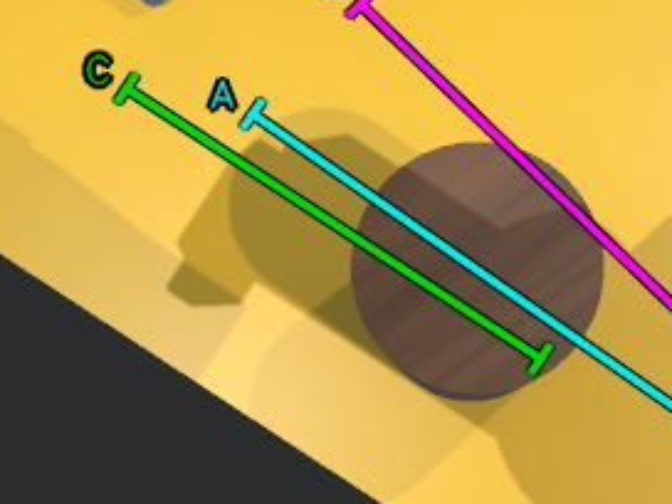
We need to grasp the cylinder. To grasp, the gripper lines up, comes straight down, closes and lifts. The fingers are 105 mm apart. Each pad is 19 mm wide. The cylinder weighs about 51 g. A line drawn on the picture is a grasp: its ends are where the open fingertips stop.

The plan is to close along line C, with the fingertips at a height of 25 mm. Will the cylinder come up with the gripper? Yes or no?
No
